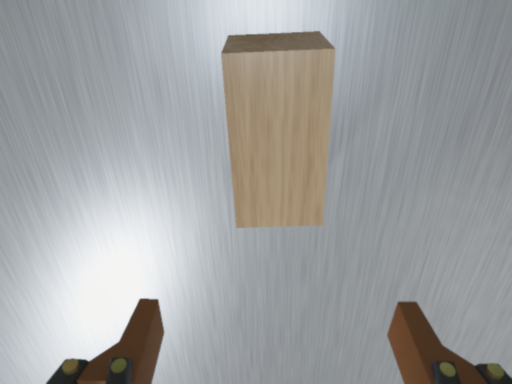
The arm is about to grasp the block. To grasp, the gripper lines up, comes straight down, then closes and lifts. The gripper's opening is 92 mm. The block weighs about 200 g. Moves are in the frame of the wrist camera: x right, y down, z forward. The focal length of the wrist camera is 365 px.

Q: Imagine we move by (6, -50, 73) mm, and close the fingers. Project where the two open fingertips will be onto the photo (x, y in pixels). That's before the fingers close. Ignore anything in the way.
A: (202, 191) and (355, 193)

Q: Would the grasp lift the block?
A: No.

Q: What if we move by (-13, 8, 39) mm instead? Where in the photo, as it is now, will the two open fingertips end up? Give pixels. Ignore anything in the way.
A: (156, 305) and (338, 307)

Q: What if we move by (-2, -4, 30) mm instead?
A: (174, 286) and (365, 288)

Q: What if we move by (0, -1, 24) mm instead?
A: (174, 296) and (373, 299)

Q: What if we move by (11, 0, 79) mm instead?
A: (212, 272) and (361, 274)
